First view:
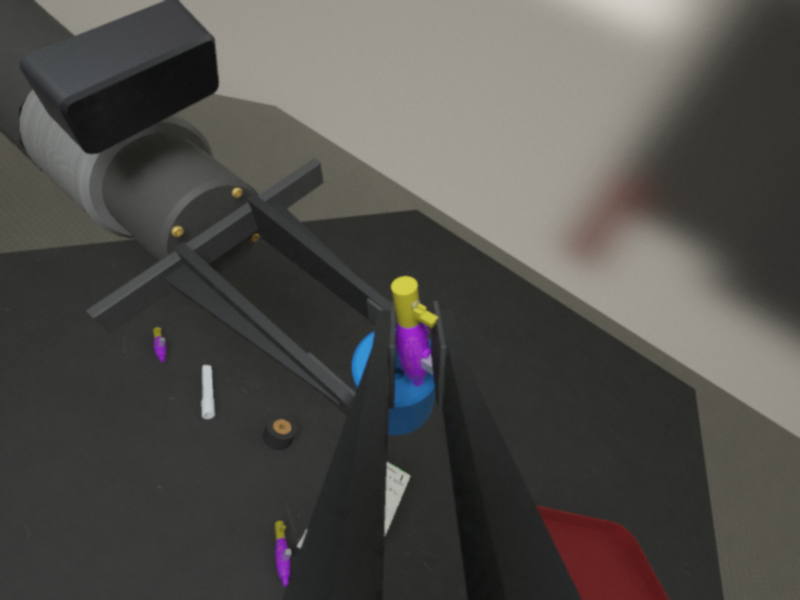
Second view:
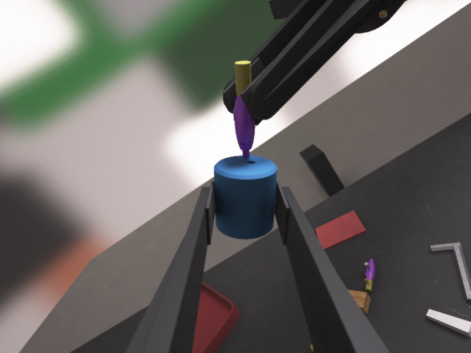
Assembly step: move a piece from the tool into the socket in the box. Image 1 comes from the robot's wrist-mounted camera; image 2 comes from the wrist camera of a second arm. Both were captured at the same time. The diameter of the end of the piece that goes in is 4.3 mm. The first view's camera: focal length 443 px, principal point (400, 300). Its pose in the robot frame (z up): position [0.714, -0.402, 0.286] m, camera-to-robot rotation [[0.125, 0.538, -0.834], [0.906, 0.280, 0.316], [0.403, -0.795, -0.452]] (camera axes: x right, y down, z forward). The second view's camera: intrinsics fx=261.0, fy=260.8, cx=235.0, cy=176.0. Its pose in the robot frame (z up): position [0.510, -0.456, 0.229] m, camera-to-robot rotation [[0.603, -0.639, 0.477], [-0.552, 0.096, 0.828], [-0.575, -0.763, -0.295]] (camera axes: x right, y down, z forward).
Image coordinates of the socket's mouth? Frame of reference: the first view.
(397, 373)
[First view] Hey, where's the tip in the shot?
(417, 381)
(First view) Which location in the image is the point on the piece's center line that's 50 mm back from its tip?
(404, 287)
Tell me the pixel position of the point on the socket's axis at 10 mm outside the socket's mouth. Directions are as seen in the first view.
(397, 362)
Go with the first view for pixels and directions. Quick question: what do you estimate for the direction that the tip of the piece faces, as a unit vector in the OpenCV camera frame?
[0.10, 0.68, 0.73]
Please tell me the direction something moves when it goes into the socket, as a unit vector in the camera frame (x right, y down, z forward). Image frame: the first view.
[-0.01, 0.55, 0.84]
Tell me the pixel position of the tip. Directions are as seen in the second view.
(246, 156)
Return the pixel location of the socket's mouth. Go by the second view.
(251, 162)
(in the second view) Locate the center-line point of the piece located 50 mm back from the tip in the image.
(242, 64)
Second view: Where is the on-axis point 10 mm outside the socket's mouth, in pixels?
(251, 144)
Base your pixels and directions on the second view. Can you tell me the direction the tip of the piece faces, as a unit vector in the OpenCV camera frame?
[0.05, 0.83, 0.56]
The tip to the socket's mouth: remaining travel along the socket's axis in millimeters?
1 mm
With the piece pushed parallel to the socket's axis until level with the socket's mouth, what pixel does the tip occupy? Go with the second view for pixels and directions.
(246, 157)
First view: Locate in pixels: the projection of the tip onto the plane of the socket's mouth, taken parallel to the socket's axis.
(417, 382)
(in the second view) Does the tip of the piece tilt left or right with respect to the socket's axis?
Right
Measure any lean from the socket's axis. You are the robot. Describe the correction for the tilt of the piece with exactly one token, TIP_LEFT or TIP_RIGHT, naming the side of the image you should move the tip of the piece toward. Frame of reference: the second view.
TIP_LEFT
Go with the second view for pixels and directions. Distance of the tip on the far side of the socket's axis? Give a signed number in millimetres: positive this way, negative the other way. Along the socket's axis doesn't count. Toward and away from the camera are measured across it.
8
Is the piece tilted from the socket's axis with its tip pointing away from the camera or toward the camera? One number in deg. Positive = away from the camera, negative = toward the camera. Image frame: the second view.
12
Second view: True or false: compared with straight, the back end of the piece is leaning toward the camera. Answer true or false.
true
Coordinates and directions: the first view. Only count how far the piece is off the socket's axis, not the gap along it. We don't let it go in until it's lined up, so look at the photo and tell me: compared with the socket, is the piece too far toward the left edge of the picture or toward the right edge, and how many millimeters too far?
Toward the right edge, 8 mm
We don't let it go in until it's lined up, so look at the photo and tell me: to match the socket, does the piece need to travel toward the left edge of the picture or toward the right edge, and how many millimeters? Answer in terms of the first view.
Toward the left edge, 8 mm
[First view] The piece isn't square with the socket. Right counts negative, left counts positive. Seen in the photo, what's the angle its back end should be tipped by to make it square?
-7°
